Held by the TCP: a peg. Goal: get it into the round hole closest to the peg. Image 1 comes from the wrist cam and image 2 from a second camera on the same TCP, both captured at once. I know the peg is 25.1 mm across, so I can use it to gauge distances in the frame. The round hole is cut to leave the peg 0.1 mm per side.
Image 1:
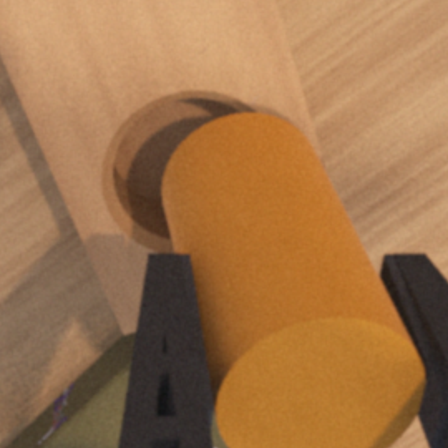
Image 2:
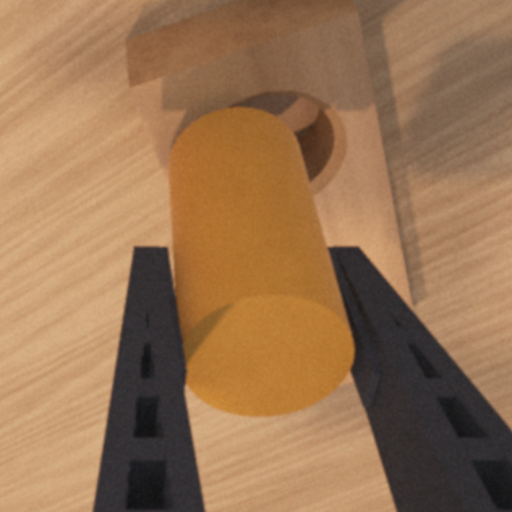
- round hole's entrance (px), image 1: (191, 176)
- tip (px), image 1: (240, 185)
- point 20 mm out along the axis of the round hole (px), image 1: (205, 234)
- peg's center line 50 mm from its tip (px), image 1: (315, 388)
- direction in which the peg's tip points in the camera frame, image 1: [-0.05, -0.58, 0.81]
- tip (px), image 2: (233, 165)
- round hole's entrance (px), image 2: (270, 155)
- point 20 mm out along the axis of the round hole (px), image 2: (288, 223)
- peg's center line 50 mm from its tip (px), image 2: (263, 348)
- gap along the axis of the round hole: 3 mm
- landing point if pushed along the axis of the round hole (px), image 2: (231, 155)
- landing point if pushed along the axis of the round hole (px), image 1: (237, 176)
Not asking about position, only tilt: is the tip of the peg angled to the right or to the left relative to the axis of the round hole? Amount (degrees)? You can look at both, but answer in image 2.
right, 1°
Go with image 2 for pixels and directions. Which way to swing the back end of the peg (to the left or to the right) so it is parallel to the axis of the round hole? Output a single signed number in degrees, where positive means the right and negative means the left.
1
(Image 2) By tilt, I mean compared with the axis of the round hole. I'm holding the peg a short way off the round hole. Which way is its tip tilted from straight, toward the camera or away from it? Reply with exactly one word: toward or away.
away
